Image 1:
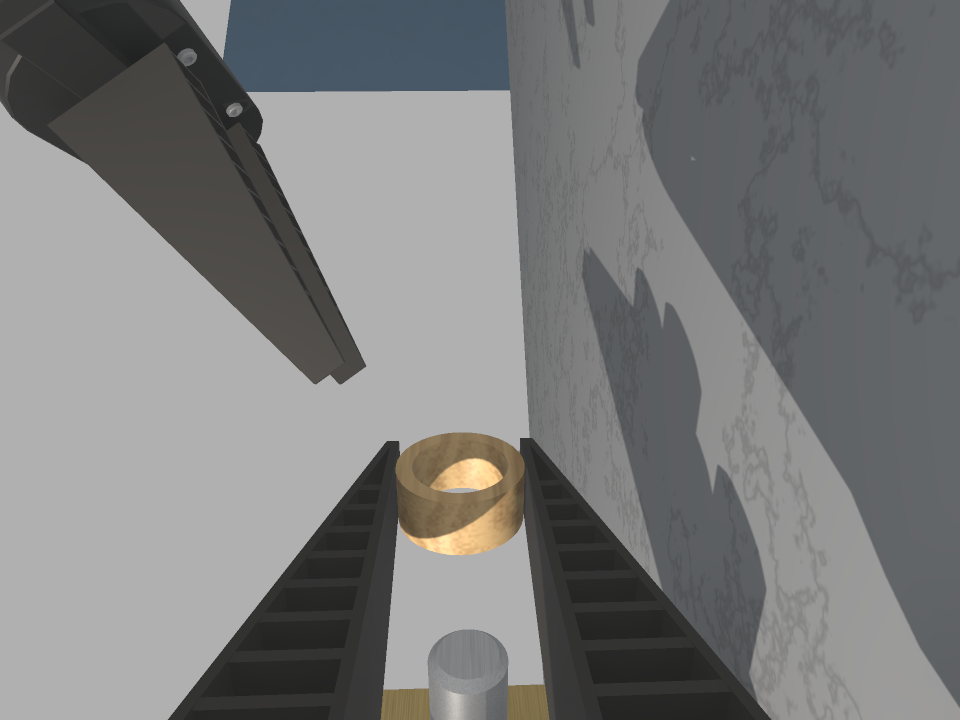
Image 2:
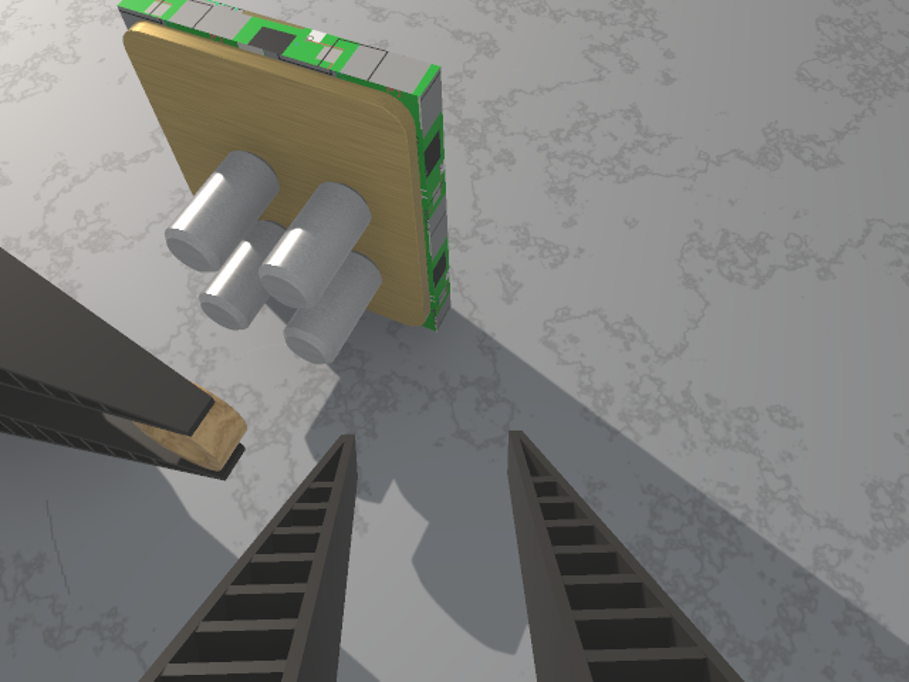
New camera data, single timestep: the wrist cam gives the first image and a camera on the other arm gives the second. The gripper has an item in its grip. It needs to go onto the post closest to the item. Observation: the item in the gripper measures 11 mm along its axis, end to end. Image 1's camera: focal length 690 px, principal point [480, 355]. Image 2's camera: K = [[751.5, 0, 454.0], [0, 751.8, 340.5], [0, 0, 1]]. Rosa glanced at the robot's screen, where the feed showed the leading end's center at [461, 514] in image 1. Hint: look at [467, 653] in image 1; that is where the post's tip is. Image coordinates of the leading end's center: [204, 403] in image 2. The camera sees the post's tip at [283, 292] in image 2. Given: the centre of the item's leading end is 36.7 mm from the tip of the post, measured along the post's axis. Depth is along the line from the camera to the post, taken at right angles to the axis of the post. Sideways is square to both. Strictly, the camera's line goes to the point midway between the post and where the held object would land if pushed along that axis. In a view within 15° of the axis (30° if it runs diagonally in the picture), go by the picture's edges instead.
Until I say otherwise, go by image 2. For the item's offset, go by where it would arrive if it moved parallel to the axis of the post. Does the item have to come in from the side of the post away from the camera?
No
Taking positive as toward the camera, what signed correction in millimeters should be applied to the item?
-1 mm
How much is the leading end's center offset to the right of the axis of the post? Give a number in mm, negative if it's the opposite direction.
0
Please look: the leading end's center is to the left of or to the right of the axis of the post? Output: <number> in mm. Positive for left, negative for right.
0
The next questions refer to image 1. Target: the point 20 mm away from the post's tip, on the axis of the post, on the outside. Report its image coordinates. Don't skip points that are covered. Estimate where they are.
[466, 581]
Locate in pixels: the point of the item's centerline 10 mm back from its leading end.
[460, 471]
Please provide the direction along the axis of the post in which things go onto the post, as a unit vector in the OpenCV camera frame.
[0.00, 0.91, 0.40]
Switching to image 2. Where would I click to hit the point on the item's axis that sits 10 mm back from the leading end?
[180, 438]
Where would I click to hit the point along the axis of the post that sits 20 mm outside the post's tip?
[242, 351]
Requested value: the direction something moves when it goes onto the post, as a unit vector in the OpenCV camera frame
[0.41, -0.78, 0.47]
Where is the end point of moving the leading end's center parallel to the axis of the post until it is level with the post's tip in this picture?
[282, 290]
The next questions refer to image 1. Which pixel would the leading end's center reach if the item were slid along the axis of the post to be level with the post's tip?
[463, 653]
